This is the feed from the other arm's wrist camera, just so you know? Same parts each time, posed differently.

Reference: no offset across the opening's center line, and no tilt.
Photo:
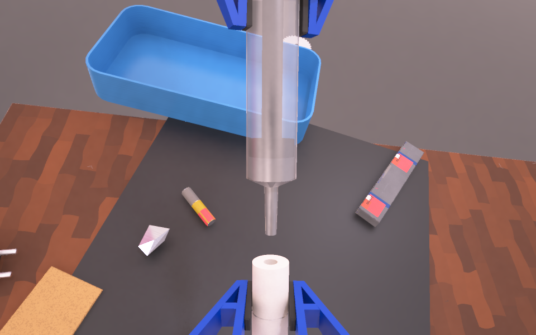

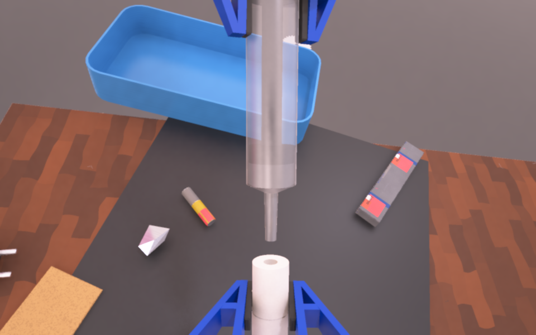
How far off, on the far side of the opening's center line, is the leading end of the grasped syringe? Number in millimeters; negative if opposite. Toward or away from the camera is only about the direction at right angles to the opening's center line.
0.0

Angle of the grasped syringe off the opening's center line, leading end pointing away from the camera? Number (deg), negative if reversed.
0
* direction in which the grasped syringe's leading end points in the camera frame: [-0.01, 0.99, 0.13]

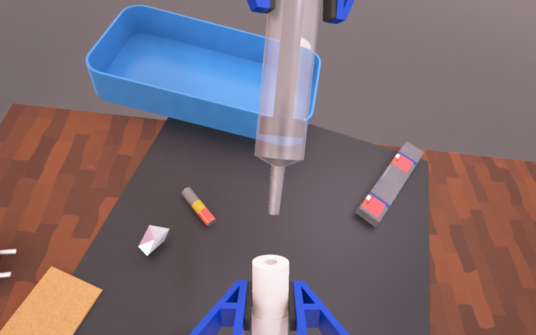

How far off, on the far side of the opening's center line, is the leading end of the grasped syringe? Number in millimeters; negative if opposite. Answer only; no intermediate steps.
1.6

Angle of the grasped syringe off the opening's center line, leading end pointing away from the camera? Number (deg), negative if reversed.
-3
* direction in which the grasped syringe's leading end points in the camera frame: [-0.09, 0.99, 0.09]
